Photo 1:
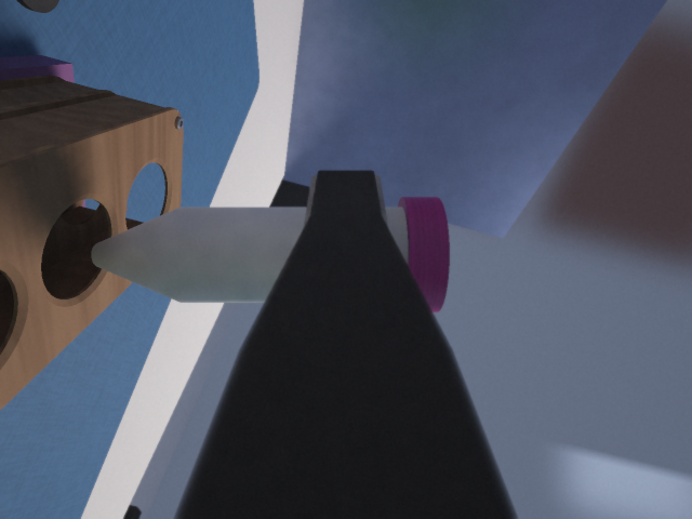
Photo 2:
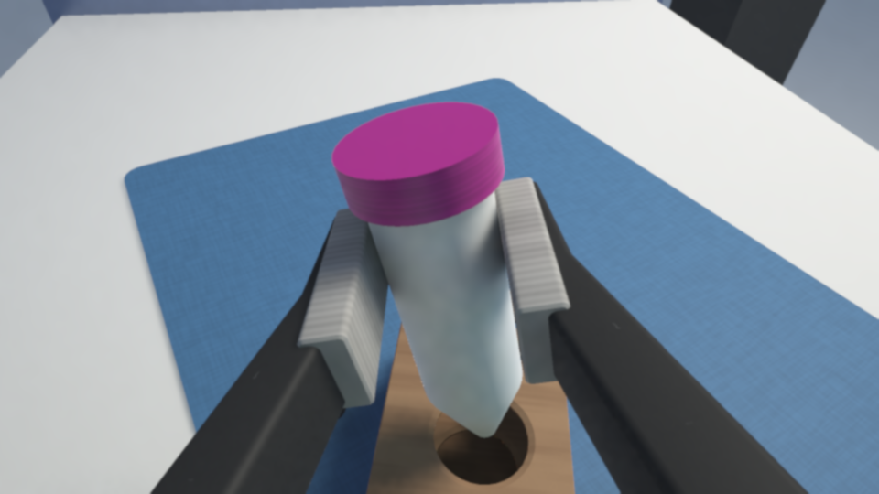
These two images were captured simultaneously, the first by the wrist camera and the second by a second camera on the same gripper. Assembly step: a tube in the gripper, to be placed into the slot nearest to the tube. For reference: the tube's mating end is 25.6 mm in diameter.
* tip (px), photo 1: x=98, y=254
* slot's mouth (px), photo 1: x=84, y=250
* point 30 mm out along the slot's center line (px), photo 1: x=195, y=278
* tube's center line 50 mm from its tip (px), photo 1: x=285, y=254
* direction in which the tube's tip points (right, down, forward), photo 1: [-1.00, 0.00, 0.00]
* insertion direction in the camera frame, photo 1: [-0.97, -0.25, -0.04]
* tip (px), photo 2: x=485, y=427
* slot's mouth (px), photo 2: x=481, y=435
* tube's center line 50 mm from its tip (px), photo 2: x=453, y=298
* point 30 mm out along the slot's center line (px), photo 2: x=491, y=376
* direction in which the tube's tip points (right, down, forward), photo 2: [0.20, 0.79, 0.58]
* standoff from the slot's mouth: 3.5 mm
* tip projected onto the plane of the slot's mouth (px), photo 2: x=484, y=433
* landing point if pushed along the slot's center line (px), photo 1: x=85, y=251

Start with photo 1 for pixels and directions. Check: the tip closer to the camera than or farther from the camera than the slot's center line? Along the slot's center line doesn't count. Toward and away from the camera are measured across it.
farther

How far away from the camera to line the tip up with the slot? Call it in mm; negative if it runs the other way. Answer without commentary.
-0.9

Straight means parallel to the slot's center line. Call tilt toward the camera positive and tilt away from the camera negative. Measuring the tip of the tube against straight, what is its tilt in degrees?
-4°

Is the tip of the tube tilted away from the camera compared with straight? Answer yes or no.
yes

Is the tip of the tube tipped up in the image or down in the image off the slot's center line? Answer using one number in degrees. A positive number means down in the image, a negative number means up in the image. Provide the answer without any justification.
14

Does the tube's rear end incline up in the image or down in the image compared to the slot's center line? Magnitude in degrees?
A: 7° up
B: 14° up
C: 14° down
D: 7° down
B

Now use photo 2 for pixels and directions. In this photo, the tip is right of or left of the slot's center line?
right
